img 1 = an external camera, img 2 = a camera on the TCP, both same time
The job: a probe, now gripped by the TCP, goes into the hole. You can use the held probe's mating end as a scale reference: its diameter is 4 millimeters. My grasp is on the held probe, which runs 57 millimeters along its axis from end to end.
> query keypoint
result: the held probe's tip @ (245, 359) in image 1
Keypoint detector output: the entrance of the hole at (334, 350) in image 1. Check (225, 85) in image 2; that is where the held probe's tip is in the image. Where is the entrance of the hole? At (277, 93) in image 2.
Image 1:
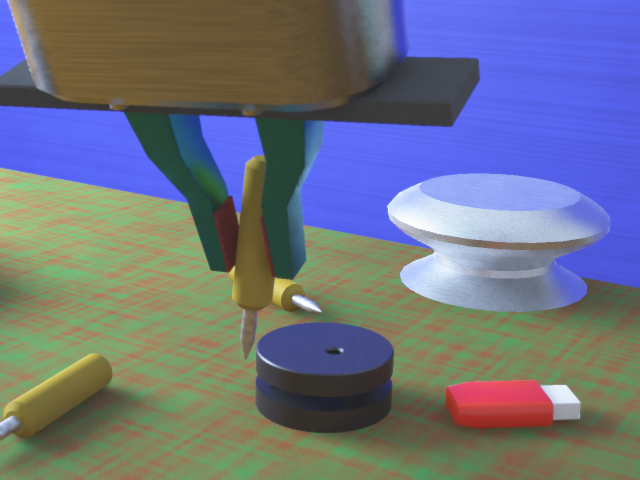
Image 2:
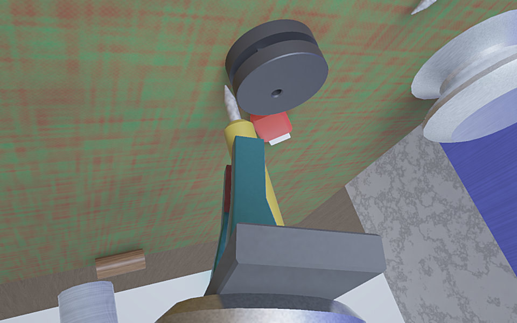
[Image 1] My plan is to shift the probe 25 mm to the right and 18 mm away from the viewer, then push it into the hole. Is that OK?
Not yet. Tilt the probe's tail end 6° to the left and 2° away from the viewer, pivoting on its tip. Then make that move, and guide it straight in.
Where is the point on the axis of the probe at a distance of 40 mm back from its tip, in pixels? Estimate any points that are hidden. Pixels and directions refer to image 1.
(260, 220)
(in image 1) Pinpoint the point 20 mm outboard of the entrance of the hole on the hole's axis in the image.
(336, 285)
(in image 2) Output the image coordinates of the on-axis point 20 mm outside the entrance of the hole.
(292, 132)
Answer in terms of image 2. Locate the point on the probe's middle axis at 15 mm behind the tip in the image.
(236, 121)
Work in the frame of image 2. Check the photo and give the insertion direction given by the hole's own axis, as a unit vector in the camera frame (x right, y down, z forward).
[-0.30, -0.87, 0.40]
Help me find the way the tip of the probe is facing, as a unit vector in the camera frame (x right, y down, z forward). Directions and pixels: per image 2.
[-0.28, -0.91, 0.30]
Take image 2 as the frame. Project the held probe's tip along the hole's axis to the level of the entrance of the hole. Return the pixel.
(221, 75)
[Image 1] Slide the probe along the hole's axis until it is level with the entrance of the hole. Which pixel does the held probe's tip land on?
(245, 375)
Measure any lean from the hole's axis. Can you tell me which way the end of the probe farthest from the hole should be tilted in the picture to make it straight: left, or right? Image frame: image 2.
Right
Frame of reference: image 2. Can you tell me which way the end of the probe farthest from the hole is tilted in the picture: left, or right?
Left
